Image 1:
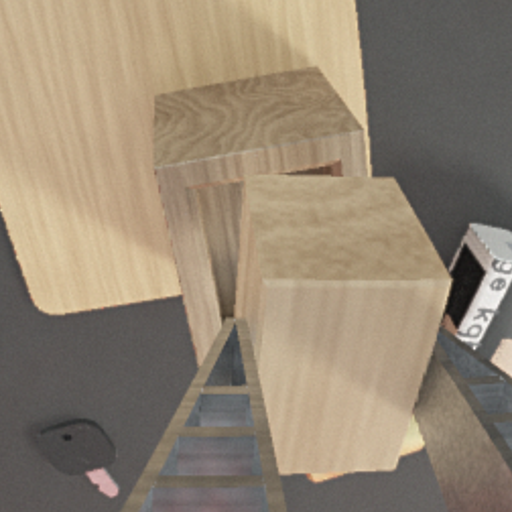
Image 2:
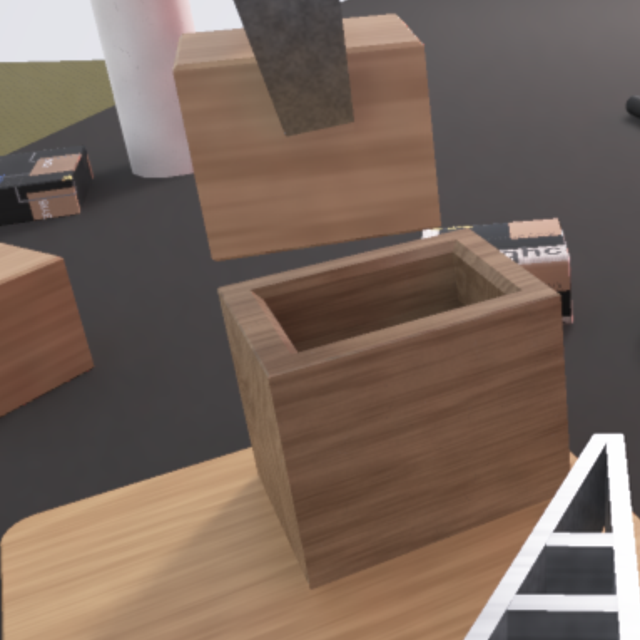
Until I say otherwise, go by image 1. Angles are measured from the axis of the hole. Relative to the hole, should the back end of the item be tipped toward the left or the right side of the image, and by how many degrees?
Toward the right side, 2.1 degrees

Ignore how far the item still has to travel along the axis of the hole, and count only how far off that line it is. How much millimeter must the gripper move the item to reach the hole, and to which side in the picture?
6.4 mm to the left

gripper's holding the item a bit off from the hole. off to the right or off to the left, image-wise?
to the right

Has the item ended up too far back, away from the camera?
No

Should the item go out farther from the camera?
Yes

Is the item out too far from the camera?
No

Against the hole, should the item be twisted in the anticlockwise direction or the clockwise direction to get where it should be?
anticlockwise

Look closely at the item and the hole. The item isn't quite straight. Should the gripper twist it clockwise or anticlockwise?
anticlockwise
